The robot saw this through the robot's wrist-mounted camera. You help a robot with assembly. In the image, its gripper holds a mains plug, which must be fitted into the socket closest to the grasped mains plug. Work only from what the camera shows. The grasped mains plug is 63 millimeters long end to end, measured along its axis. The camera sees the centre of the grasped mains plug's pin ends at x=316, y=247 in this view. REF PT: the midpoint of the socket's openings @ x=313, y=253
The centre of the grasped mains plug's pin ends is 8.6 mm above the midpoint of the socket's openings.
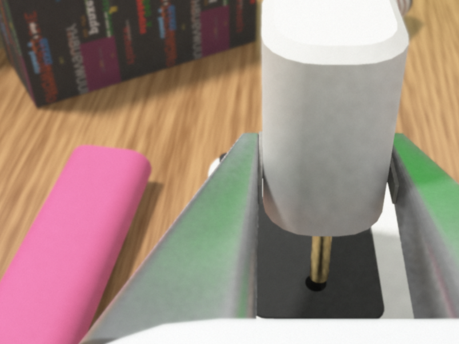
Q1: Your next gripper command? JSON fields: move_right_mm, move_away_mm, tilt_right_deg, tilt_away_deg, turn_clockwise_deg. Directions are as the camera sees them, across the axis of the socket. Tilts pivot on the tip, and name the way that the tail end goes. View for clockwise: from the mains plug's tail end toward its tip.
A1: {"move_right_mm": -0.5, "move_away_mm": 5.2, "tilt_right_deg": 3, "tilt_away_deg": -3, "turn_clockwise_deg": 0}

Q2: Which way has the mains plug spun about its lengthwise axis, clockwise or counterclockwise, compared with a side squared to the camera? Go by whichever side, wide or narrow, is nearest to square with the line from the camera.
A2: Counterclockwise
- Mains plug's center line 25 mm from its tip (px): x=321, y=169
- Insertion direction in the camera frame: [-0.04, 0.74, 0.67]
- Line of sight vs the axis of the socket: 40 degrees
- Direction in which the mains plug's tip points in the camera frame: [0.00, 0.78, 0.62]
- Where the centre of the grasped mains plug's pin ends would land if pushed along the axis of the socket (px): x=313, y=268
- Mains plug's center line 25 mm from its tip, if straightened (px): x=326, y=173
